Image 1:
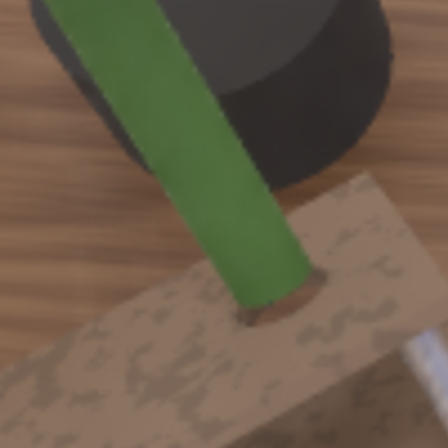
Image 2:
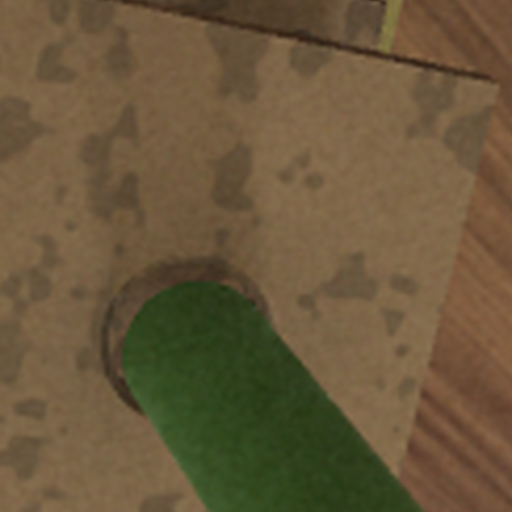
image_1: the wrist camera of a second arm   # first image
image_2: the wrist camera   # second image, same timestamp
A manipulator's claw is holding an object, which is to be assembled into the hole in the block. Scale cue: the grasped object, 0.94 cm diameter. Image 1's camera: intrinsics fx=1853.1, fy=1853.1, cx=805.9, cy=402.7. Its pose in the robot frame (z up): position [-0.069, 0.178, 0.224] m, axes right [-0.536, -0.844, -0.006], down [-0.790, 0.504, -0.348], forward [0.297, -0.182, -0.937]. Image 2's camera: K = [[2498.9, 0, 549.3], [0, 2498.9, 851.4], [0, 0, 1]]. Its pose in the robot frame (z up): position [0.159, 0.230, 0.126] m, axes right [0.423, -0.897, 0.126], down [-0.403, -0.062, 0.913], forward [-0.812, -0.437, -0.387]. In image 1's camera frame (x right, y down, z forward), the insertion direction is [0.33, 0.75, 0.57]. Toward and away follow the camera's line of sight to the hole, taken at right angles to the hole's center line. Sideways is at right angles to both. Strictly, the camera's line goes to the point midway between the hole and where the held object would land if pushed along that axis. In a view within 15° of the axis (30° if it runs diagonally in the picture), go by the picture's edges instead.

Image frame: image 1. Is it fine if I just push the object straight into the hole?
Yes. It's lined up and straight, so guide it straight in.
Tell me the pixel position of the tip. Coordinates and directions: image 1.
(273, 281)
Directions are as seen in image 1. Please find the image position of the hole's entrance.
(281, 295)
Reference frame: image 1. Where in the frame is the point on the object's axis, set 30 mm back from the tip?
(131, 50)
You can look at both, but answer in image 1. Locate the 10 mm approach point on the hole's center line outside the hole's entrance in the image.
(236, 223)
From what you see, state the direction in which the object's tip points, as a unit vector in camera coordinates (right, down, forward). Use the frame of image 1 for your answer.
[0.32, 0.75, 0.57]
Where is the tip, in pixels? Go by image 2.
(196, 354)
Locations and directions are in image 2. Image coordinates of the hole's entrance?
(188, 341)
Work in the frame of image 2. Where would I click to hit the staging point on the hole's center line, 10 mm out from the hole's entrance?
(228, 396)
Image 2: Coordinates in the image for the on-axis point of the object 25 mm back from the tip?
(309, 508)
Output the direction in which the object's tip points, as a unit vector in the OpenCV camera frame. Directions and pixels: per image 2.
[-0.36, -0.49, 0.79]
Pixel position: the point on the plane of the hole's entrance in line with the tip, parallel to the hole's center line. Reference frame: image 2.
(189, 343)
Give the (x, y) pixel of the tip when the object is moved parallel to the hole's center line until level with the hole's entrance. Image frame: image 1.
(282, 295)
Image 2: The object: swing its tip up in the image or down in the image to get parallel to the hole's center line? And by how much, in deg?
down, 0.1 deg
